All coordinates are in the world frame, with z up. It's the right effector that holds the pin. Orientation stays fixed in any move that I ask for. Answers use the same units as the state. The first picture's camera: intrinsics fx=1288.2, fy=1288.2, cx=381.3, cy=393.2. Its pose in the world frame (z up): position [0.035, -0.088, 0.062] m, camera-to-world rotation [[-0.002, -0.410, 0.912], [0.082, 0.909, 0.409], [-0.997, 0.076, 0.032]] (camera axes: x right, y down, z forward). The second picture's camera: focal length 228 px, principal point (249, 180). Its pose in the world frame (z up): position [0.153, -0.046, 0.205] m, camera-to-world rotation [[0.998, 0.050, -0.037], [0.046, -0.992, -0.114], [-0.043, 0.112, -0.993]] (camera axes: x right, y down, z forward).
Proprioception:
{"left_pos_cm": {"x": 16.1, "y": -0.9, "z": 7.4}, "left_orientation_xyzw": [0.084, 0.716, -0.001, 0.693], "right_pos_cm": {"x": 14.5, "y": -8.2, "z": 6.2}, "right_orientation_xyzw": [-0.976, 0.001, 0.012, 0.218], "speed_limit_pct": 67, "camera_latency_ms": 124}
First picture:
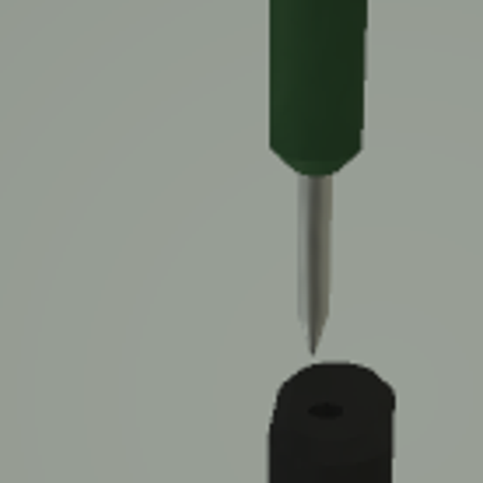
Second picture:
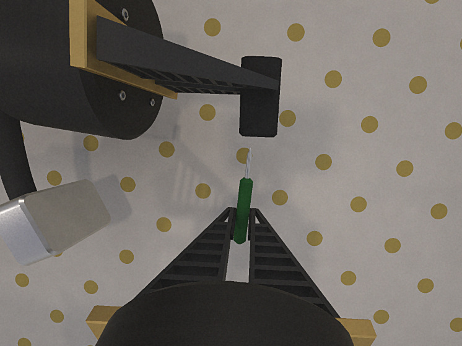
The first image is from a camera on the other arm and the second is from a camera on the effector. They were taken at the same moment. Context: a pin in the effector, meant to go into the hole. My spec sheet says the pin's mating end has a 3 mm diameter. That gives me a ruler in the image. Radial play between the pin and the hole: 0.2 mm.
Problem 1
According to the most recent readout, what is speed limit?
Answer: 67%
